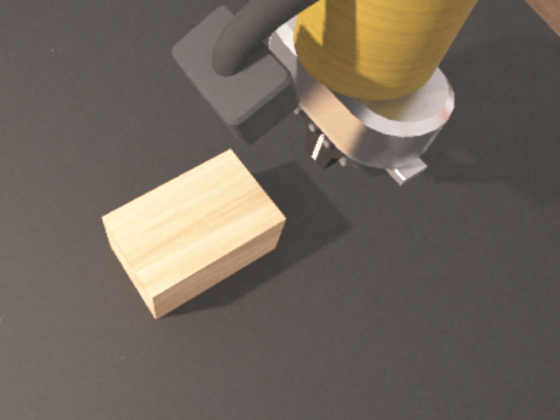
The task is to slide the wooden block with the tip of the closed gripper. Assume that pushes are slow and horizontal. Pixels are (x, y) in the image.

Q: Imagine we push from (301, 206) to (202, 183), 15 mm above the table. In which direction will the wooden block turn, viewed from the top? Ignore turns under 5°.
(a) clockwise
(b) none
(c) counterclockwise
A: c
